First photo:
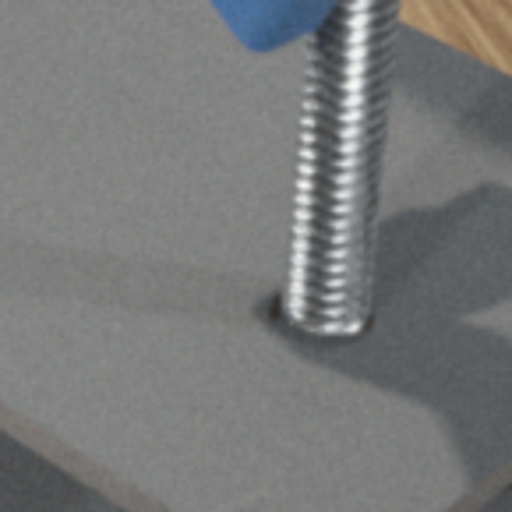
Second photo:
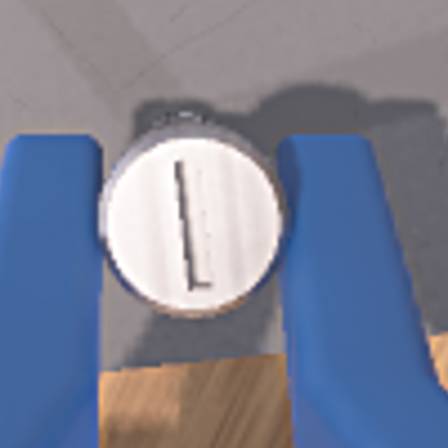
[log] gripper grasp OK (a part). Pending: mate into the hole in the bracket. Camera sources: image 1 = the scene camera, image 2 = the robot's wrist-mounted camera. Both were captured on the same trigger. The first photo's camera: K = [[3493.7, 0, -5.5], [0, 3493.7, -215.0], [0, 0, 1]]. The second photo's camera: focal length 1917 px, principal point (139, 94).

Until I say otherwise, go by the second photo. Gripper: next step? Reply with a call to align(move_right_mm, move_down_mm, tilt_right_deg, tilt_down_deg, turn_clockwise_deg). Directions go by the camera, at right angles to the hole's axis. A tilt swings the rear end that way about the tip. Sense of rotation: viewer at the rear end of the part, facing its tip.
align(-0.4, 0.0, 0, 0, 0)
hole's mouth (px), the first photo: (321, 315)
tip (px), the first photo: (324, 312)
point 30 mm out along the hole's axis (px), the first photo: (349, 34)
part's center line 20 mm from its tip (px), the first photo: (342, 128)
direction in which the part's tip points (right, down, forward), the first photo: [-0.03, 0.87, 0.49]
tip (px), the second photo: (183, 146)
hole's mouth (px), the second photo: (179, 145)
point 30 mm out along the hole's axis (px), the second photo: (185, 183)
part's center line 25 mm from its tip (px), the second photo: (187, 176)
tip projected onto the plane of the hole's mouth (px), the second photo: (183, 146)
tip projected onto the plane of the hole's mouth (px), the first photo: (324, 313)
